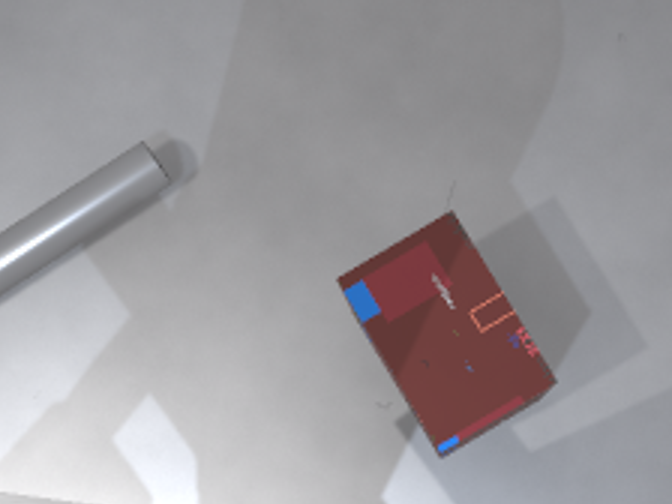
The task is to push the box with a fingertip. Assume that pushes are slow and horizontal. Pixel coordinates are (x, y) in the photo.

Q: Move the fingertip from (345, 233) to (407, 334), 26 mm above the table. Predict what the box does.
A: It slides, and turns counterclockwise by about 10° (seen from above).
